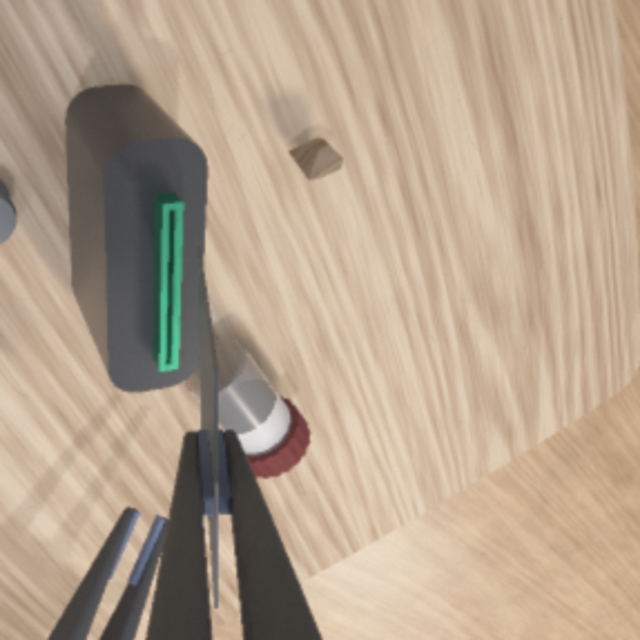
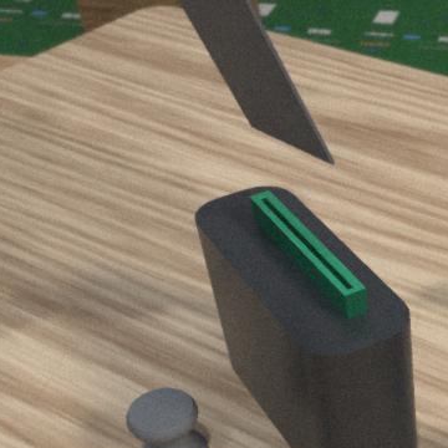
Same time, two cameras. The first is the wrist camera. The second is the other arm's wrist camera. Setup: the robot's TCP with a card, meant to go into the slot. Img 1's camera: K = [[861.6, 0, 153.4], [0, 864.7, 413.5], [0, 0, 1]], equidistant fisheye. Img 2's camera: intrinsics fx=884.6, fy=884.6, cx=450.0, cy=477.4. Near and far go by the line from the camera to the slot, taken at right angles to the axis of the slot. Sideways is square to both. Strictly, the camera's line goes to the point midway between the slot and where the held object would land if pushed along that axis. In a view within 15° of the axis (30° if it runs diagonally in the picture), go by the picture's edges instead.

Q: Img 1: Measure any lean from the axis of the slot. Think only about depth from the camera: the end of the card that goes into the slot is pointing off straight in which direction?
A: Away from the camera
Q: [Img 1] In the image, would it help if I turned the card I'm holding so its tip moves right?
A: No
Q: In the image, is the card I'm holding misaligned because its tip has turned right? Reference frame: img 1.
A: Yes
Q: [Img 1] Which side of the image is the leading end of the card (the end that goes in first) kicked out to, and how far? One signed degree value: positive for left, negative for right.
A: -9°
